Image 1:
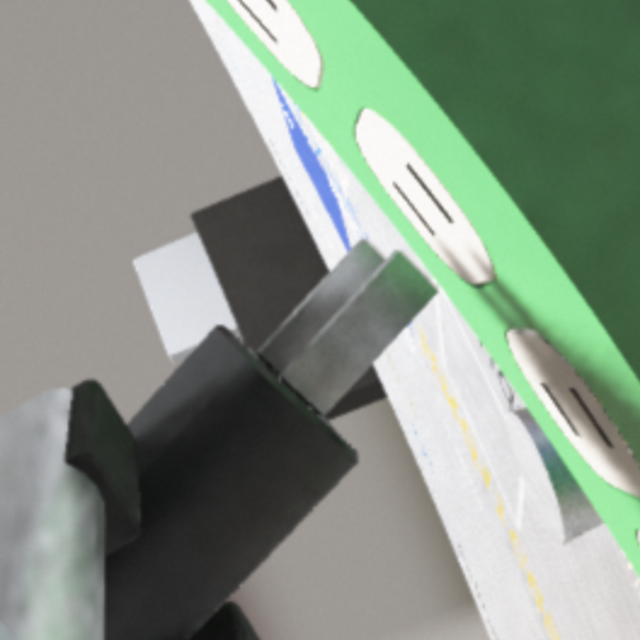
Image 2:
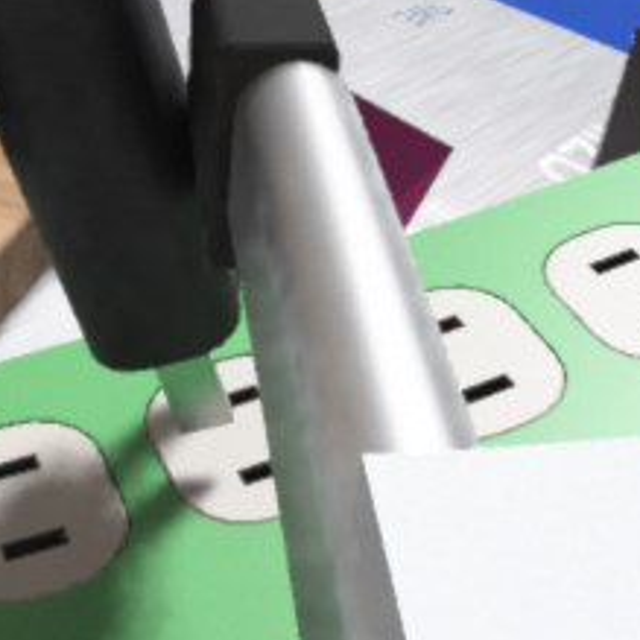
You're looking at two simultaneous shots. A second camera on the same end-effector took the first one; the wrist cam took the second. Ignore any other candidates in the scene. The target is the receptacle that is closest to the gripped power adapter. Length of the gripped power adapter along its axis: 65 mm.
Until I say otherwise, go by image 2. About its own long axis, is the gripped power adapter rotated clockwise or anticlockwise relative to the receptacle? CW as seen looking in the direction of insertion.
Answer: clockwise
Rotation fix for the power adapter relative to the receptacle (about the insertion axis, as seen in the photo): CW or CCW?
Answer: CCW
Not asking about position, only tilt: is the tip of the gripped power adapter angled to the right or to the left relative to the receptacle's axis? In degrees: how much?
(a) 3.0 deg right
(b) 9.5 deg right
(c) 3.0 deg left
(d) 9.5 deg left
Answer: b
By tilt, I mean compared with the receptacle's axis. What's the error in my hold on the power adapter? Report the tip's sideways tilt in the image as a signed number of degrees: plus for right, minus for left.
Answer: 9.5°
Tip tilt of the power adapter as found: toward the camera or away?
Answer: As found, the tip is tilted 2.8° away from the camera.
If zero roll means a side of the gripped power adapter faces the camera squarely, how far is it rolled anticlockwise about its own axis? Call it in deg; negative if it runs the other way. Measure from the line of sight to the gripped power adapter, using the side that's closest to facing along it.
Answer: -9.5
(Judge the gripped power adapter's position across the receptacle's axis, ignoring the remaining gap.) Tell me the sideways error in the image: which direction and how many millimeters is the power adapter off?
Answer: Left, 5.0 mm
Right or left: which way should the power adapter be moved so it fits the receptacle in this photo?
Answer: right
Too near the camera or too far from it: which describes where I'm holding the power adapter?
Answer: Too far from it.
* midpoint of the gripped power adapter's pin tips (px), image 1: [400, 260]
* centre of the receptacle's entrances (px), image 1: [421, 201]
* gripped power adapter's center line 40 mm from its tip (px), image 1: [161, 519]
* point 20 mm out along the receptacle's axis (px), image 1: [275, 312]
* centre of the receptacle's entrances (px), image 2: [250, 433]
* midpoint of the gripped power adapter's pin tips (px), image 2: [203, 387]
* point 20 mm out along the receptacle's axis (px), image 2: [239, 305]
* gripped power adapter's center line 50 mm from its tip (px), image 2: [74, 38]
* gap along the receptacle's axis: 5.2 mm
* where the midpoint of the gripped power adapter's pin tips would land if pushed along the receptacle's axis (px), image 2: [206, 418]
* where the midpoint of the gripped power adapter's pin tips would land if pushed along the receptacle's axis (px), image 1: [436, 234]
